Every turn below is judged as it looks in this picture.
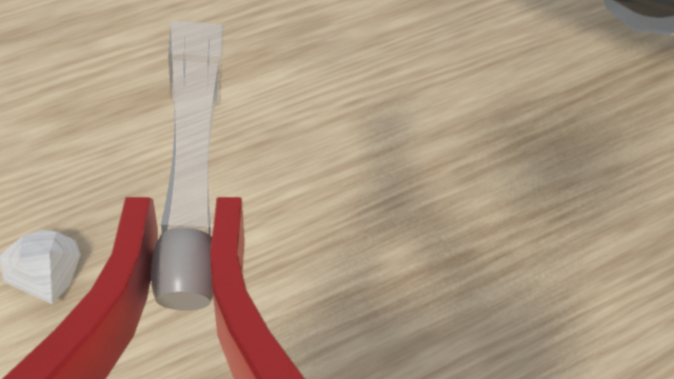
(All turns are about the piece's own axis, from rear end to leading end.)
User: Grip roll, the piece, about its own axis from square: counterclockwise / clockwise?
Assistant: clockwise
